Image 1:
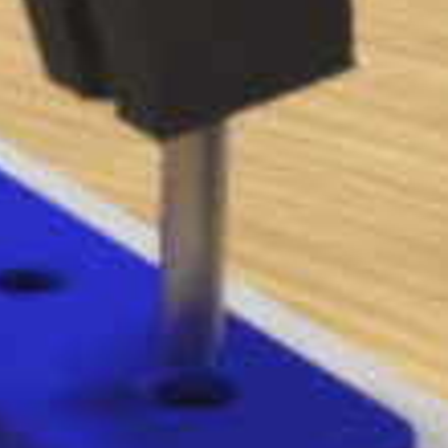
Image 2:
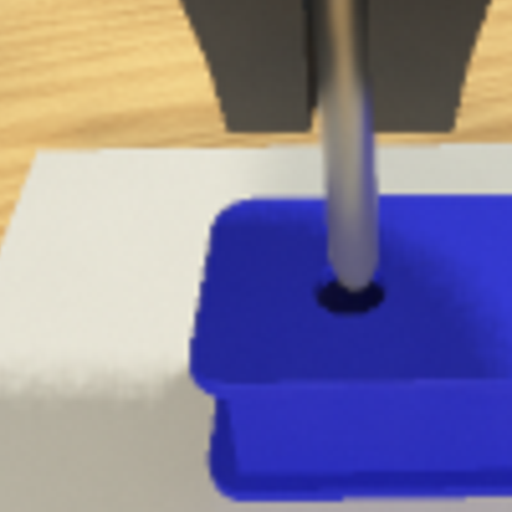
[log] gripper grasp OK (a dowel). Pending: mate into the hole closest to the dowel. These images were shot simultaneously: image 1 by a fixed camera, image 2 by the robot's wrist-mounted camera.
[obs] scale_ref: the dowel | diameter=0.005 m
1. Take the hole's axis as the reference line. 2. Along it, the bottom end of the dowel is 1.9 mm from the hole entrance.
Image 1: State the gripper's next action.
It's lined up and straight, so push it straight in.
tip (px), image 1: [189, 364]
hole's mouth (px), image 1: [188, 390]
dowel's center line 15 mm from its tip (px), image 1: [195, 170]
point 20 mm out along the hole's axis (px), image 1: [196, 131]
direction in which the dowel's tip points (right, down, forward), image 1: [0.00, 0.95, 0.31]
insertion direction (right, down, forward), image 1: [0.00, 0.95, 0.31]
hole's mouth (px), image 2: [350, 287]
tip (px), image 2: [355, 276]
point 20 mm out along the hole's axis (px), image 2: [341, 129]
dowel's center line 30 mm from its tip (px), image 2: [342, 18]
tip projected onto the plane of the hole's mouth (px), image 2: [356, 289]
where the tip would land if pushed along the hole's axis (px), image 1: [188, 387]
